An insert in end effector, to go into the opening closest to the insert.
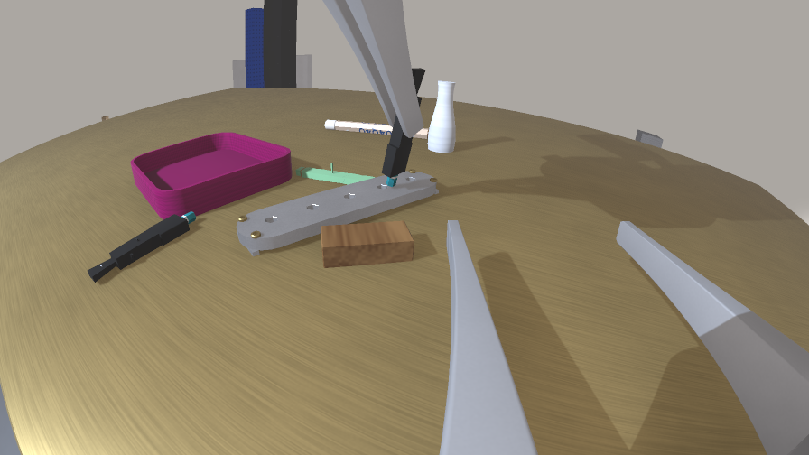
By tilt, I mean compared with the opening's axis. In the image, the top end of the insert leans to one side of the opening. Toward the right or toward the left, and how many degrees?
Toward the right, 9°

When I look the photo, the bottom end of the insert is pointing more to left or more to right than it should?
left

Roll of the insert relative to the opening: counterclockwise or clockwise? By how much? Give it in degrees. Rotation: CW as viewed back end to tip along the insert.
Can't tell exactly from this view: probably between 20 deg clockwise and 28 deg counterclockwise. I'd look again from closer, or from another side.

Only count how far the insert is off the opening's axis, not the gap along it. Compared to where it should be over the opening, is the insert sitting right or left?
right

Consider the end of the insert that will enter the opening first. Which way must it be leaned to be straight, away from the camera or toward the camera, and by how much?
Toward the camera, 9°

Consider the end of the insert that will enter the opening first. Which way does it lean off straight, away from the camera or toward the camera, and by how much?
Away from the camera, 9°

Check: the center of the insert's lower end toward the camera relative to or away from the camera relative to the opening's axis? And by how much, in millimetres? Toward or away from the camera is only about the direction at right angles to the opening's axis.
0.8 mm toward

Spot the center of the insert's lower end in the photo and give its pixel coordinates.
(390, 184)

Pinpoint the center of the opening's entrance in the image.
(382, 186)

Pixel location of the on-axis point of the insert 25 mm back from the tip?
(400, 143)

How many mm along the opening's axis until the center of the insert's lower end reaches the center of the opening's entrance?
1.9 mm

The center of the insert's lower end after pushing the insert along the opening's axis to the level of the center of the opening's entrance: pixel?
(390, 187)

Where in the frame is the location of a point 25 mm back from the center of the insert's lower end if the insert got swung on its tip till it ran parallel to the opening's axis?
(392, 140)
